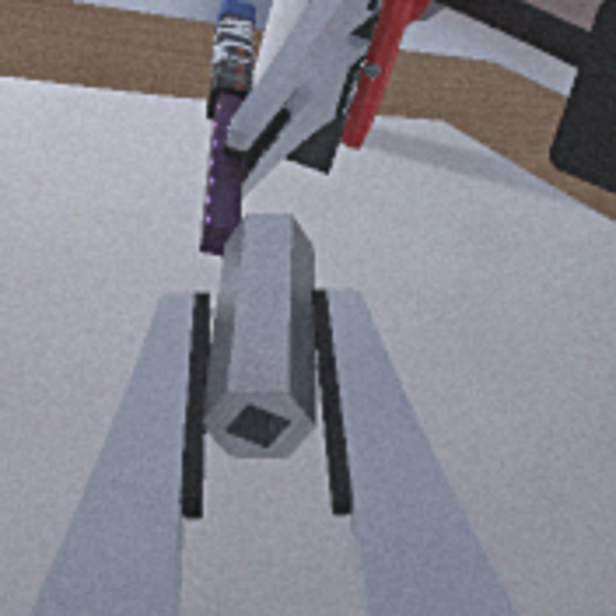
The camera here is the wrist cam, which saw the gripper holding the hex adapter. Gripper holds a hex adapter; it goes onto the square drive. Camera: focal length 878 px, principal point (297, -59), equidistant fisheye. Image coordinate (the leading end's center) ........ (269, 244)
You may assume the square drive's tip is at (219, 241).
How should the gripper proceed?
Tilt the hex adapter's tail end 3° right, pivoting on its leading end. Roll it 17° counterclockwise, as seen from its tail end. Move the hex adapter 8.7 mm left and 0.7 mm to the far side. Then guide it straight on.
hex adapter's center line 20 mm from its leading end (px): (264, 316)
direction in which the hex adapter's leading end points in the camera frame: [0.01, -0.26, 0.97]
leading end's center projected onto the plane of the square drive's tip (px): (269, 240)
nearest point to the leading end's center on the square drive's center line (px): (219, 246)
